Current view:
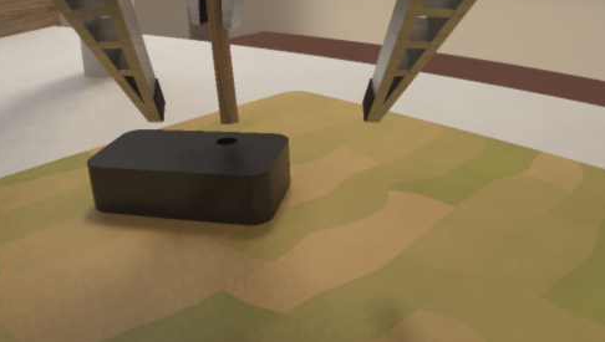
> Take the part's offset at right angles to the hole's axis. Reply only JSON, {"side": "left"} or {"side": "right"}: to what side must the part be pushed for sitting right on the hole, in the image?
{"side": "left"}
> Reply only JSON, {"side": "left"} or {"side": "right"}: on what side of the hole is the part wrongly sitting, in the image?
{"side": "right"}
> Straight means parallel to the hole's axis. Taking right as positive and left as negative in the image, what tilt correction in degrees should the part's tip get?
-3°
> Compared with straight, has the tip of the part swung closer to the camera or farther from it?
closer
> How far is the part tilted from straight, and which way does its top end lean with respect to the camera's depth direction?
10 degrees, top end away from the camera
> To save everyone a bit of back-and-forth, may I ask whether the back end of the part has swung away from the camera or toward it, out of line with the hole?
Away
